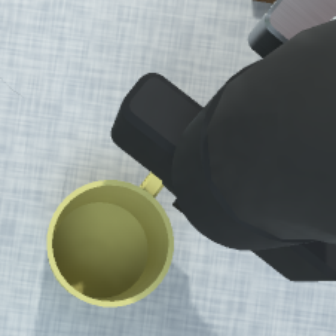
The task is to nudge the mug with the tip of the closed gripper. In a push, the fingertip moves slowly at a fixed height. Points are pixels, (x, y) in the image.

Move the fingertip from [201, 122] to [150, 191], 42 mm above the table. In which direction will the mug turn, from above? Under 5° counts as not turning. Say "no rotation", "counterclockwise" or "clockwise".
no rotation
